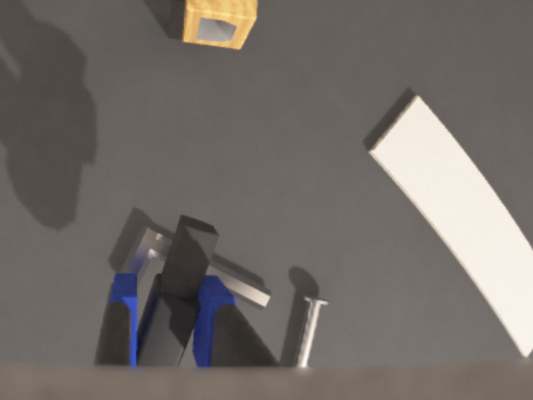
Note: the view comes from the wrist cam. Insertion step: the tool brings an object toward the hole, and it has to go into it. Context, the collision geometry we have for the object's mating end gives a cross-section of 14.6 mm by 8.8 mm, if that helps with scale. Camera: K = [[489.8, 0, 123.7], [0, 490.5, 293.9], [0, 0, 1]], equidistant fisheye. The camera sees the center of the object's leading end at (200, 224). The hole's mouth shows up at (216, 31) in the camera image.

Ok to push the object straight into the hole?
Not yet. Swing the object's rear end 12° right and 9° toward the camera, pivoting on its tip. Roll it 3° counterclockwise, as seen from its rear end. Move the object 1 mm left and 4 mm toward the camera. Then push it straight in.
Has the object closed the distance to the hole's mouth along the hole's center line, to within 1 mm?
no
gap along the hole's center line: 49 mm
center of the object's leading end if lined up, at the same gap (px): (197, 224)
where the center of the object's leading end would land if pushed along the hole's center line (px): (218, 37)
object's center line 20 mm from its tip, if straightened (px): (190, 305)
